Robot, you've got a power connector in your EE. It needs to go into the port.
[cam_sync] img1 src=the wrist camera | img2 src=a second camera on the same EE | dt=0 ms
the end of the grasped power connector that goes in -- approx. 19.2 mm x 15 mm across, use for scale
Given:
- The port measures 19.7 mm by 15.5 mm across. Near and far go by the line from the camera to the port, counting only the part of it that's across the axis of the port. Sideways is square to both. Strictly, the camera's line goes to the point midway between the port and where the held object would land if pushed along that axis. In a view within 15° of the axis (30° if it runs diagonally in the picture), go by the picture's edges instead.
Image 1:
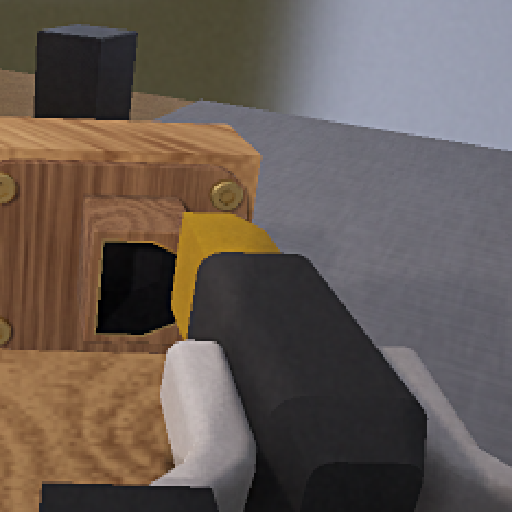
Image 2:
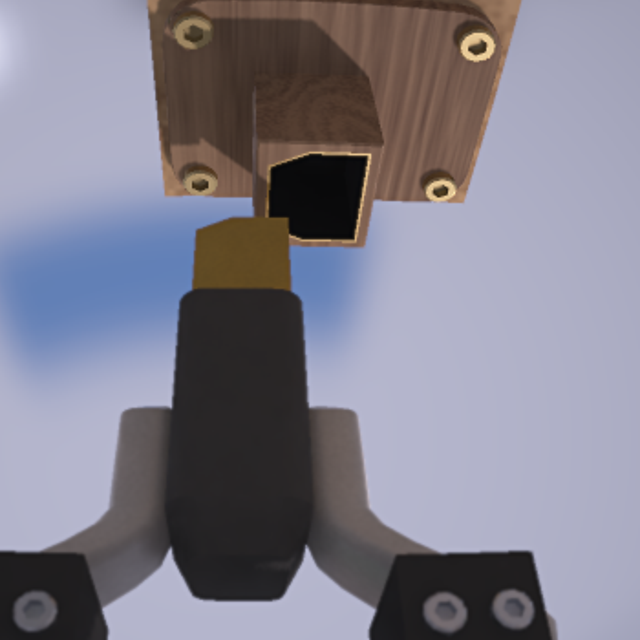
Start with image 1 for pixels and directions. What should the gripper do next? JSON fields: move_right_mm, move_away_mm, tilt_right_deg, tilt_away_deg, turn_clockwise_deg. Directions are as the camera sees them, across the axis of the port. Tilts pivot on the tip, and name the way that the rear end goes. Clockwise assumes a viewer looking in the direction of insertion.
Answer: {"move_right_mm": -15.2, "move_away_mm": 2.3, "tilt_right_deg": 1, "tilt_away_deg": -3, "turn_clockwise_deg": 0}
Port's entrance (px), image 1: (140, 289)
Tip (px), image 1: (217, 260)
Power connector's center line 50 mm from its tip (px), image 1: (326, 465)
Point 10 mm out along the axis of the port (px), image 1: (148, 315)
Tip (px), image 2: (240, 258)
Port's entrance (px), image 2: (315, 198)
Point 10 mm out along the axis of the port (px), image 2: (319, 241)
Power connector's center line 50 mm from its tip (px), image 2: (238, 524)
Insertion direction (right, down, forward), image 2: [0.01, -0.87, 0.48]
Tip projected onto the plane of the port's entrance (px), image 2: (240, 235)
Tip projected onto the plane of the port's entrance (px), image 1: (209, 248)
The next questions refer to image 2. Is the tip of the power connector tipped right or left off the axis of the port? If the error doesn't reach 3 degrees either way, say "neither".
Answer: neither
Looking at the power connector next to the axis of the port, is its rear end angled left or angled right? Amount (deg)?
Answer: 0 degrees
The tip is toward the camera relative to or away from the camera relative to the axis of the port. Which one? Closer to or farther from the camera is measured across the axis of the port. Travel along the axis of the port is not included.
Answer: Away
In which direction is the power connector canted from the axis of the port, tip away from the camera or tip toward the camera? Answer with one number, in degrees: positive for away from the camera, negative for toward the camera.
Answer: 4
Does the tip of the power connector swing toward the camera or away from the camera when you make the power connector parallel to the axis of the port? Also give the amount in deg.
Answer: Toward, 4 degrees
